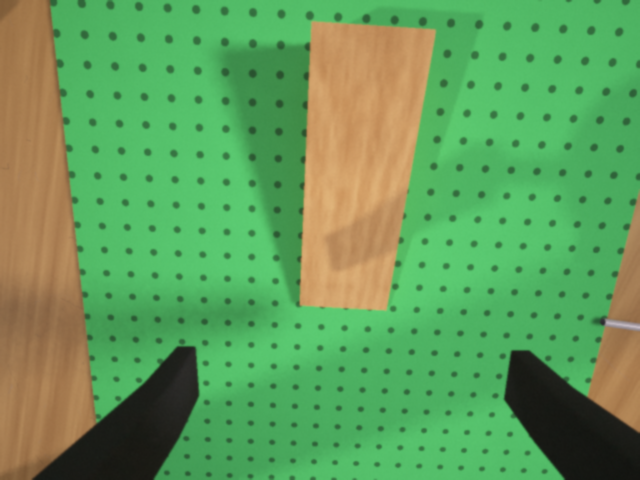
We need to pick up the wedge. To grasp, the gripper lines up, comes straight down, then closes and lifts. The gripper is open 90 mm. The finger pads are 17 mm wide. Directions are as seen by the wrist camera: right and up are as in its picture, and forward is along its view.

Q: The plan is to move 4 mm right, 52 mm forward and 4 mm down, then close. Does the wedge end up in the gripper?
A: No
